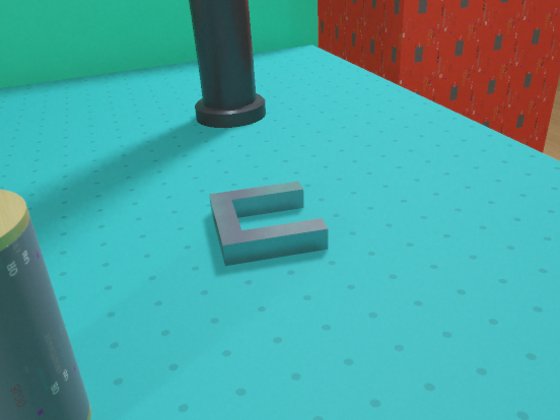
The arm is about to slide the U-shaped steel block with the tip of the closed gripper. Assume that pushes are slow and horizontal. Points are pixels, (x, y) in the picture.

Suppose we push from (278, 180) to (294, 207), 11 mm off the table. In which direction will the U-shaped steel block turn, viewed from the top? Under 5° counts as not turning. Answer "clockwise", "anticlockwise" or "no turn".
clockwise
